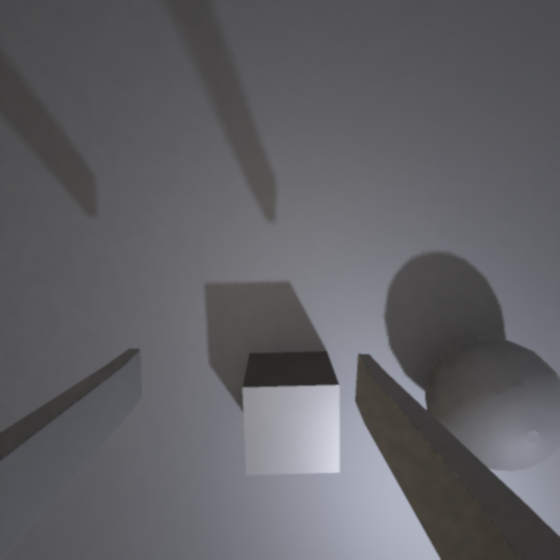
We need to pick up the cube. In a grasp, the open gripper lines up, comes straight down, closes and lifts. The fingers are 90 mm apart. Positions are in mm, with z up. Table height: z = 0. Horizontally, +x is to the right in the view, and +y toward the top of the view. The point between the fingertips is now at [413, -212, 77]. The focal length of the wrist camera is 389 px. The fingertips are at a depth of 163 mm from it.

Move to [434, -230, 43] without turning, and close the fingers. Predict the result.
It's held firmly, and lifts cleanly.
